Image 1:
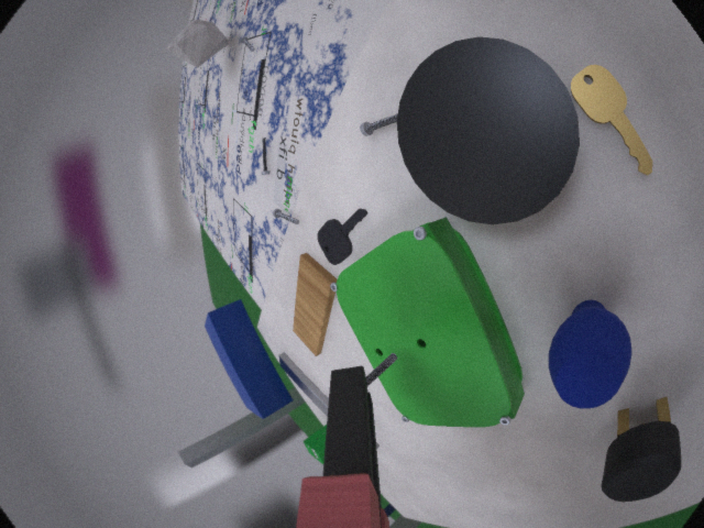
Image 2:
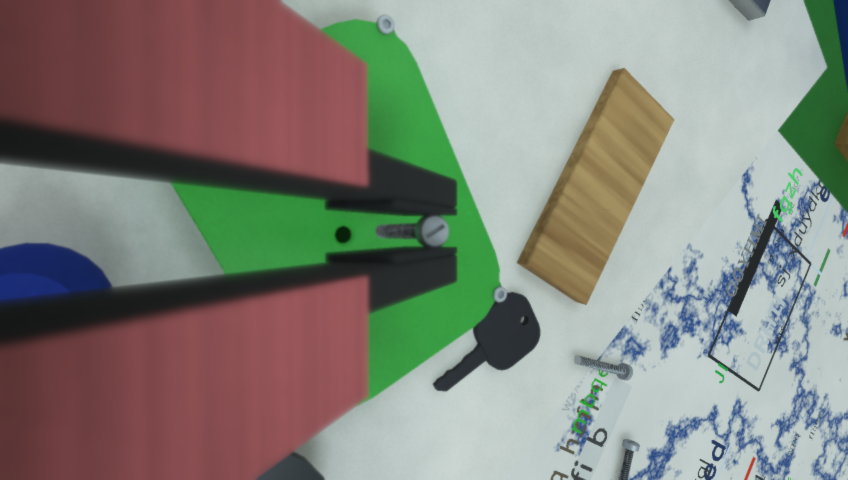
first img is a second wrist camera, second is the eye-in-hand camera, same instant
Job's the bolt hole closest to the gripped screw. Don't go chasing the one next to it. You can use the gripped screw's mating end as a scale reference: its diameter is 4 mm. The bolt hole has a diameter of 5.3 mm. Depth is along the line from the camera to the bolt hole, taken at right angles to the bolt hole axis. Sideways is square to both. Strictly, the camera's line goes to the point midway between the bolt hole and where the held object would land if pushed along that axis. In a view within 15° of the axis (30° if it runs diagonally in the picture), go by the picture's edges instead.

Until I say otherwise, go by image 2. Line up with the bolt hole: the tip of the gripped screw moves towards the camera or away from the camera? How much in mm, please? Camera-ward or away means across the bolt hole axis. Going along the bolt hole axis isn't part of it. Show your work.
Image 2: tip at x=381, y=231, bolt hole at x=344, y=235
Image 1: tip at x=394, y=356, bolt hole at x=420, y=344
Let g be the gap along the axis, d the offset away from image 2's camera, and s the offset downward in image 2
s ≈ -3.8 mm
In image 2 it looks 9.6 mm out along the axis: 0.31 g + 0.95 d + 0.04 s = 9.6
In image 1 it looks 12.5 mm out along the axis: 0.72 g + 0.28 d - 0.63 s = 12.5
Solving: g = 11.5 mm, d = 6.5 mm
Final answer: towards, 6.5 mm
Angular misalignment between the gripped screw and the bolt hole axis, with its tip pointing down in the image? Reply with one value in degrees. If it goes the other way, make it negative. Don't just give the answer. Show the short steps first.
Tip at x=381, y=231
30 mm back along its center line: x=430, y=231
If it were straight, that would be at x=428, y=241
The difference has a component of 10.8 px up in the image
At about 4.32 px/mm, that's 10.8 / 4.32 = 2.5 mm
Its back end leans asin(2.5 / 30) = 5° that way, so its tip points down in the image
Final answer: +5
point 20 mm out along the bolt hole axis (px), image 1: x=395, y=367
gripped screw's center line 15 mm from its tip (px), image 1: x=373, y=375
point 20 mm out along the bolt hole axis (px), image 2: x=367, y=241
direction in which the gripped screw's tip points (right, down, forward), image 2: [-0.45, -0.01, 0.89]
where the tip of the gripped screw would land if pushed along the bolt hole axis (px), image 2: x=367, y=228
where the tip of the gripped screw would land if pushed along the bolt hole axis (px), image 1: x=408, y=344
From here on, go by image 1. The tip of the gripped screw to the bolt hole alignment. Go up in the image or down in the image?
down
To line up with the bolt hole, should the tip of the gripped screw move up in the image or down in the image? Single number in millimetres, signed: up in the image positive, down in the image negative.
-4.3
